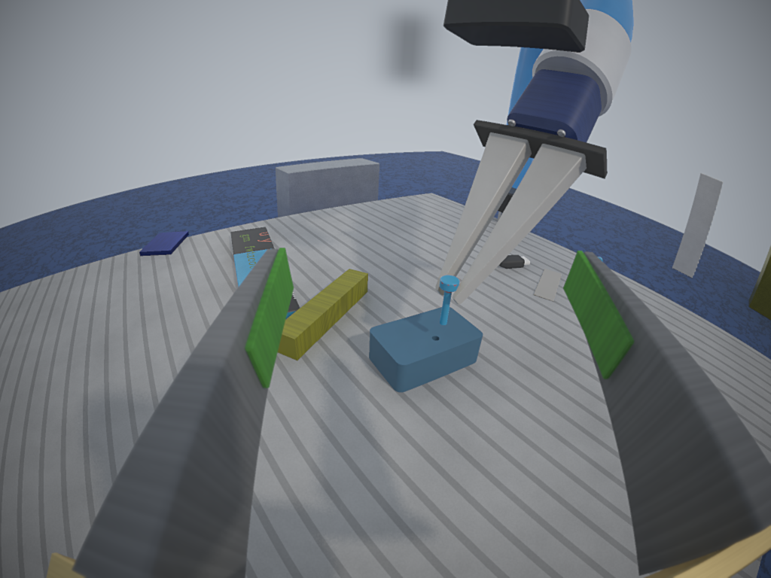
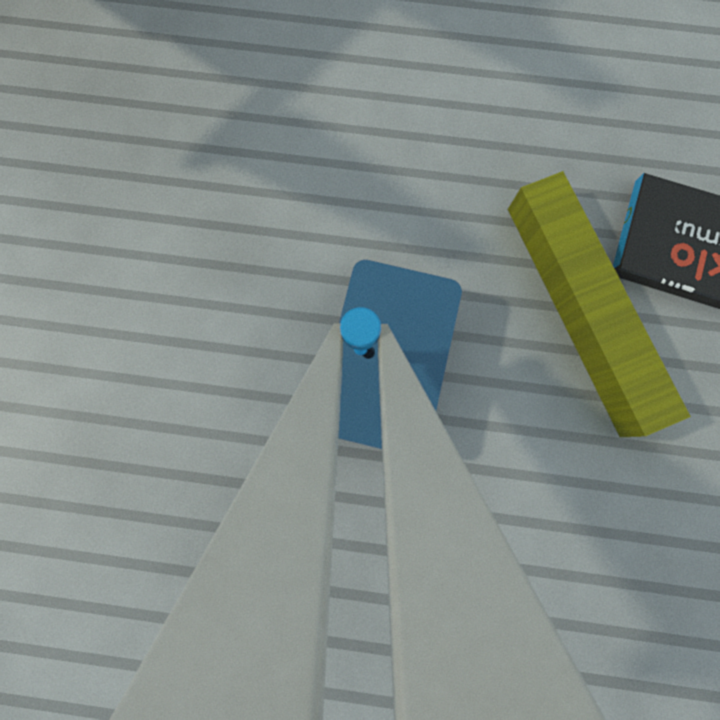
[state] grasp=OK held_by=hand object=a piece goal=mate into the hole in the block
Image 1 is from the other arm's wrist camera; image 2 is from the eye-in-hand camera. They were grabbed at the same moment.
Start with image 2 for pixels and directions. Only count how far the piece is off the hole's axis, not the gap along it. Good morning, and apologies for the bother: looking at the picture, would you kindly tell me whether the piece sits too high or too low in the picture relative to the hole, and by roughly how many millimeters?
Too low, by 1.1 mm
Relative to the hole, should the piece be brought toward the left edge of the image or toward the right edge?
It should be brought toward the right edge.
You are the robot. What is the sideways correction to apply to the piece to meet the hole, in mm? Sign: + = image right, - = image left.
+2.6 mm
